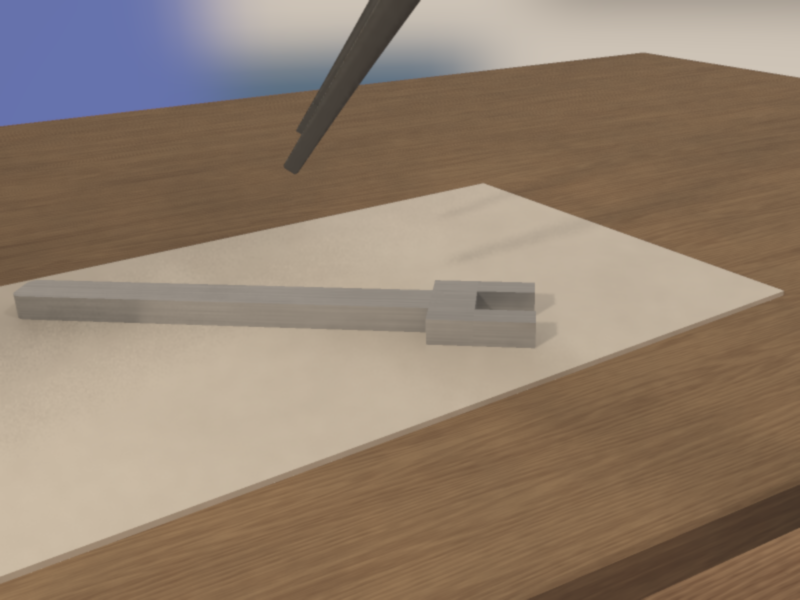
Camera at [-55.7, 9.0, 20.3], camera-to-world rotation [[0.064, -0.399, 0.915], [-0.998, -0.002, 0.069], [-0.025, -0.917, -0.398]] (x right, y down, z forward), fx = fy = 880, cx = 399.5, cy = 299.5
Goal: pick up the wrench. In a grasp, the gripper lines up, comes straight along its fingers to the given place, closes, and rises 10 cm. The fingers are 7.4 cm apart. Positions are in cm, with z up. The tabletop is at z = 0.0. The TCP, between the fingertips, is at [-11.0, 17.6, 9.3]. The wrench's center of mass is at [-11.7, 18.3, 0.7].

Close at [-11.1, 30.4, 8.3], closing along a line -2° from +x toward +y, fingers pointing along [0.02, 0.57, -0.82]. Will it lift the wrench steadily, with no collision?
No
